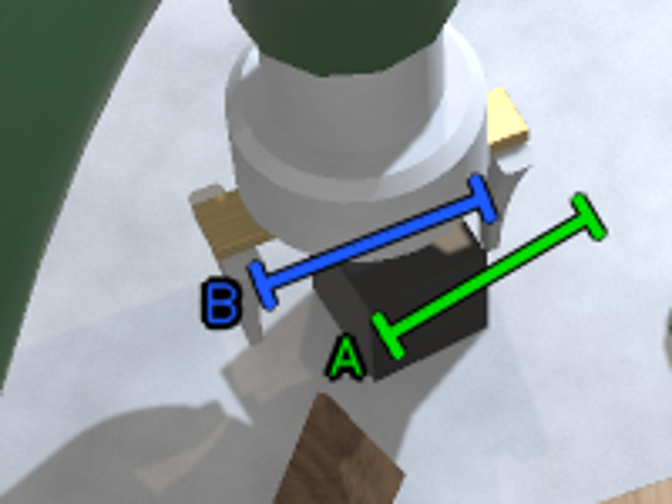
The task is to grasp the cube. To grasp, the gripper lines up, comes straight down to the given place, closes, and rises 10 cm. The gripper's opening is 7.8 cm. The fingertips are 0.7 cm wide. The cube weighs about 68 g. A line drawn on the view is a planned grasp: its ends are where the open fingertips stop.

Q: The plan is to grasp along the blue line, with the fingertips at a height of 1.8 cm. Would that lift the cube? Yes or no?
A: Yes
